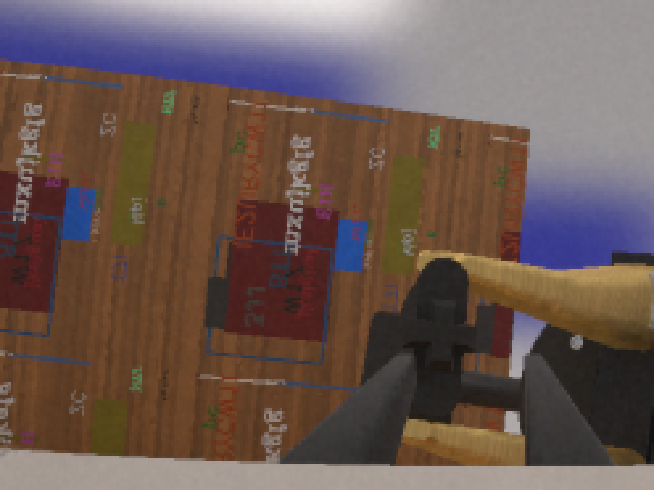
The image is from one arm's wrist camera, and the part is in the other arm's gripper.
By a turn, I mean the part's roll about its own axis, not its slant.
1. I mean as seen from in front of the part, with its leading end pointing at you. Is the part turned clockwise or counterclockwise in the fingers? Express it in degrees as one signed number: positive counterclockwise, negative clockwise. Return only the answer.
+4
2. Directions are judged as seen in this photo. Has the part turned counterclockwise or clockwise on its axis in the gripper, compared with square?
counterclockwise
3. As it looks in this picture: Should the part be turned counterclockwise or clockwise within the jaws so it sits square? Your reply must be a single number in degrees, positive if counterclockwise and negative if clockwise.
-4
